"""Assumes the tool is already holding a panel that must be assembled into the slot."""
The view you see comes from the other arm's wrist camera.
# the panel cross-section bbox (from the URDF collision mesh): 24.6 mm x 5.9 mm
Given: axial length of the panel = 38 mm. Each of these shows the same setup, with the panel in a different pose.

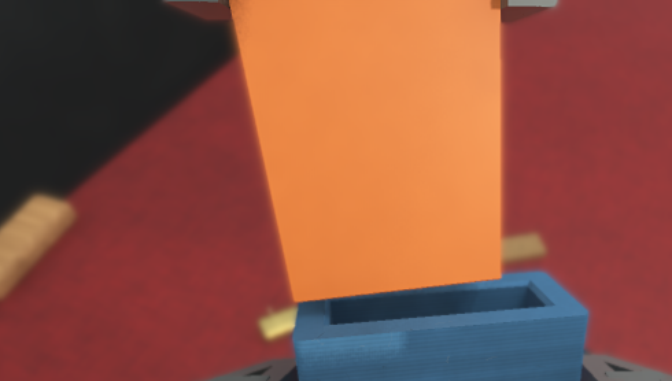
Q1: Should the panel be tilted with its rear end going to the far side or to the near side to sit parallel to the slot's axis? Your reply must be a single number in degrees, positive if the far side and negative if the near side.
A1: 1

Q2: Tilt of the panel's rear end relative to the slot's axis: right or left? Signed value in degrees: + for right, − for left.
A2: -3

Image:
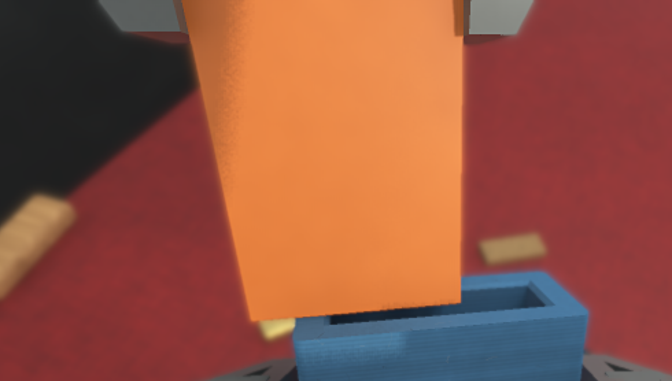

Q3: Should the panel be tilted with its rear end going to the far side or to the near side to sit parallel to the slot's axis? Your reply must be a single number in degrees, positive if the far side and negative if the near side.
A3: 2

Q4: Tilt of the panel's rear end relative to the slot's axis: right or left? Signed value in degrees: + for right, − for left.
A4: 0
